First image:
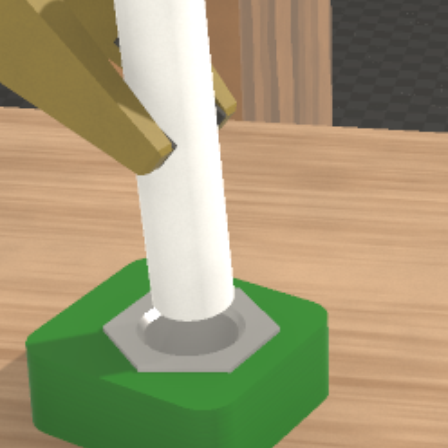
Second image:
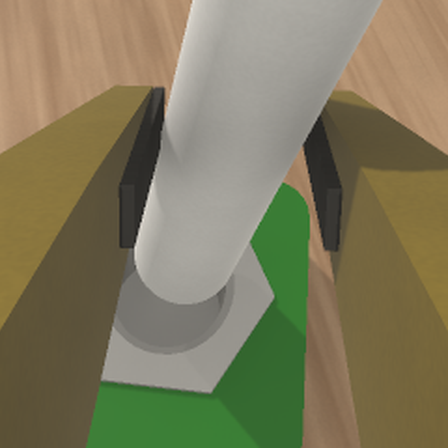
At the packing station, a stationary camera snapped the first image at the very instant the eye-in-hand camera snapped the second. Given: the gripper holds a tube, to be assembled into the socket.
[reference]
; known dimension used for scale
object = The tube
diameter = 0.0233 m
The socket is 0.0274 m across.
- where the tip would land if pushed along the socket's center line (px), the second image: [183, 270]
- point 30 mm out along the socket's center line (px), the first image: [186, 235]
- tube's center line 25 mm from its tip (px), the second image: [202, 206]
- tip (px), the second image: [185, 251]

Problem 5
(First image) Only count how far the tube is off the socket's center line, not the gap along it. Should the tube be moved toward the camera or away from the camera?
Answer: away from the camera

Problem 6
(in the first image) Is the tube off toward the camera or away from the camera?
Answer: toward the camera
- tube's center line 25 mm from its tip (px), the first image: [184, 222]

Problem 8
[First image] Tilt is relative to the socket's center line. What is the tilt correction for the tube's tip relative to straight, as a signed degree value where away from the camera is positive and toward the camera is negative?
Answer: -4°
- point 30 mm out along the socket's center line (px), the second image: [174, 233]

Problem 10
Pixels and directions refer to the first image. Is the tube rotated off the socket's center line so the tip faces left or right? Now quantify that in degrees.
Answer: right, 3 deg

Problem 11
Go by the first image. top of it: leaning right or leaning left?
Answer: left
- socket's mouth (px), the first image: [191, 327]
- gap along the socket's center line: 0.0123 m
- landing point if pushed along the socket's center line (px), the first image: [195, 334]
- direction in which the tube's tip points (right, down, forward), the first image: [0.08, 0.86, 0.51]
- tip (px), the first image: [193, 297]
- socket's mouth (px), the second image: [169, 283]

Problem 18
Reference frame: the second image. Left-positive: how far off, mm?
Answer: -2.9 mm

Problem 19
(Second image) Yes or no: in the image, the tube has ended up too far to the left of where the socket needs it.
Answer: No
